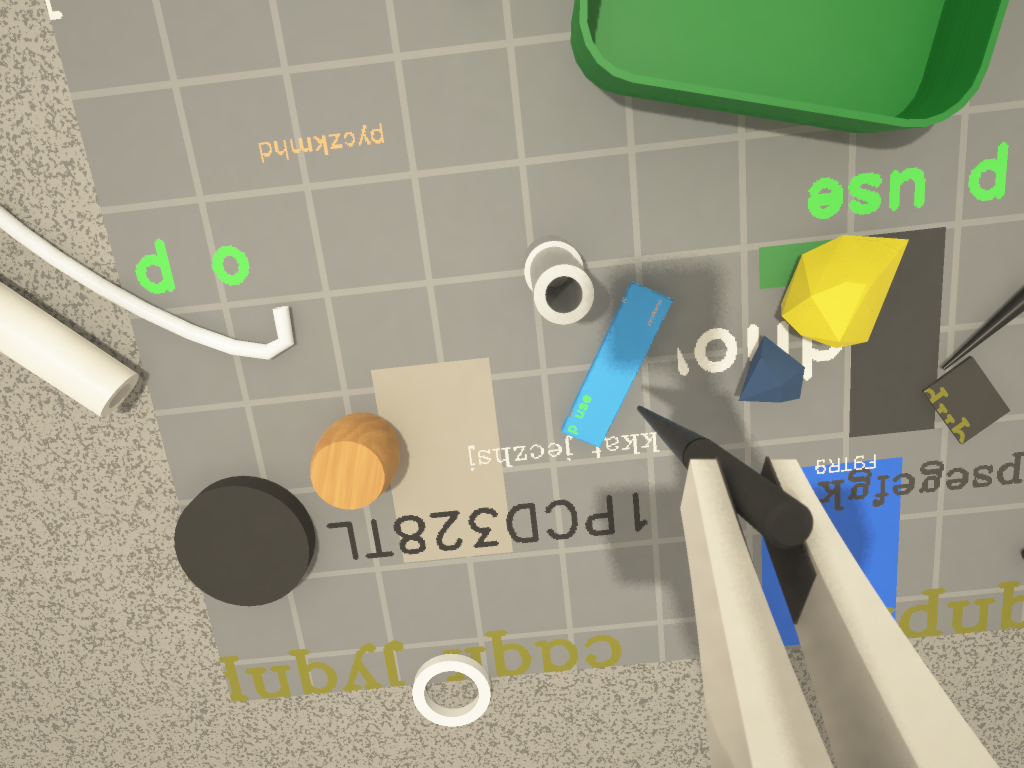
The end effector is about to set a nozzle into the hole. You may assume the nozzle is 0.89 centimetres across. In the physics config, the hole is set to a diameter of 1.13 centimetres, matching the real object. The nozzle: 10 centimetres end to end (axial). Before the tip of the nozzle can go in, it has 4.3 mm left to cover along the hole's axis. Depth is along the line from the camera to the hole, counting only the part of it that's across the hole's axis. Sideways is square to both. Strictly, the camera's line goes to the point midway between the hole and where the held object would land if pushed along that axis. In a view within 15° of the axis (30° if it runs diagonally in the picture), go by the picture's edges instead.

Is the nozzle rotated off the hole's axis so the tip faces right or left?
left

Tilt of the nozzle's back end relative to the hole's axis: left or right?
right

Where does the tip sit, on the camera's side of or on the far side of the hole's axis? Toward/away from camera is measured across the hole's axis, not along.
far side

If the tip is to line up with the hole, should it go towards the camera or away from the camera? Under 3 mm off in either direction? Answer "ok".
towards

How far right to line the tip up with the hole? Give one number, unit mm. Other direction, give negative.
-5.2

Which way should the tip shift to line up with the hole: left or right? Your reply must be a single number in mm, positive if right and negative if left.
-5.2

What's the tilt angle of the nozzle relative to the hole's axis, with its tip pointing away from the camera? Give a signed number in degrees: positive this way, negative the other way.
2.8

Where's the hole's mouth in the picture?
[563, 294]

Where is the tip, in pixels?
[639, 408]

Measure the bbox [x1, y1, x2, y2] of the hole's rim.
[545, 276, 582, 313]

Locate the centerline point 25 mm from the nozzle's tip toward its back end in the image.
[663, 427]

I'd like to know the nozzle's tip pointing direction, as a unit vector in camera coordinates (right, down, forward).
[-0.10, -0.18, 0.98]

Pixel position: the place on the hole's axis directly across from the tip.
[564, 297]

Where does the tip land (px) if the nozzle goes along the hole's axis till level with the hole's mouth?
[637, 404]

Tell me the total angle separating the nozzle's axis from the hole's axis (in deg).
8.1
